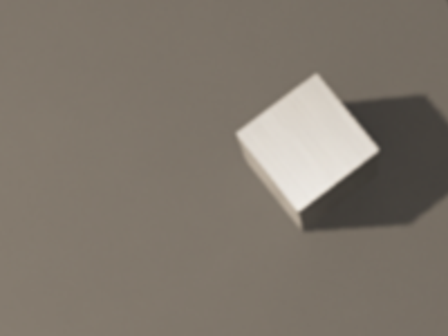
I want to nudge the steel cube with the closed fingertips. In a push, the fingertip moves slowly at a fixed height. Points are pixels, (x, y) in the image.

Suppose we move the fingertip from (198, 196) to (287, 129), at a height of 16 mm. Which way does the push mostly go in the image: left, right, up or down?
right

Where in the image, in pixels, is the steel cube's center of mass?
(309, 155)

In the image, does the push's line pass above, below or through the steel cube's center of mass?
Above it

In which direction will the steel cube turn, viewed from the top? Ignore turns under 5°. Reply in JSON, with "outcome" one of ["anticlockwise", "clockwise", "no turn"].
{"outcome": "clockwise"}
